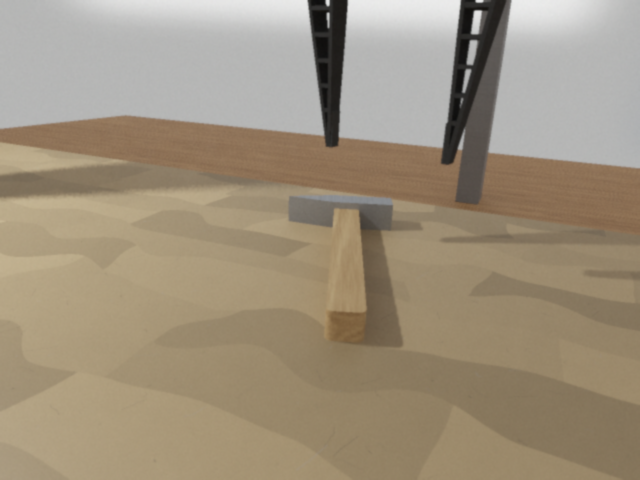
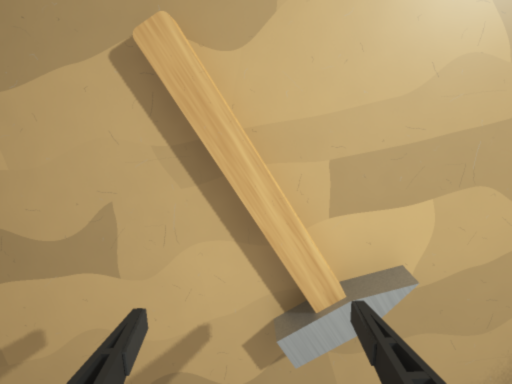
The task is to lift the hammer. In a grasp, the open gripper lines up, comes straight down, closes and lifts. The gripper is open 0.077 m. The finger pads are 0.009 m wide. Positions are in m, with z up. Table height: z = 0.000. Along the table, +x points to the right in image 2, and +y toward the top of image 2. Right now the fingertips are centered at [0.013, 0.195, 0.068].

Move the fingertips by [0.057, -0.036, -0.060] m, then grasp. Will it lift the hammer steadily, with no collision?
Yes

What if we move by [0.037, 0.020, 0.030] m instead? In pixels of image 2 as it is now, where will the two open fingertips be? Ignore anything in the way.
[245, 315] and [510, 306]

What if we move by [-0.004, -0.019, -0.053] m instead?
[168, 289] and [311, 284]

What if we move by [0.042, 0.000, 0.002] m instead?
[258, 319] and [460, 312]

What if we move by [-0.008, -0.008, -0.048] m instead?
[156, 275] and [306, 270]

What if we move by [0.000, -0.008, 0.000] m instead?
[149, 337] and [349, 329]

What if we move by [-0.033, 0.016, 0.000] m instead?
[51, 280] and [264, 273]

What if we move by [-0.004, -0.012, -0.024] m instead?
[154, 310] and [324, 304]
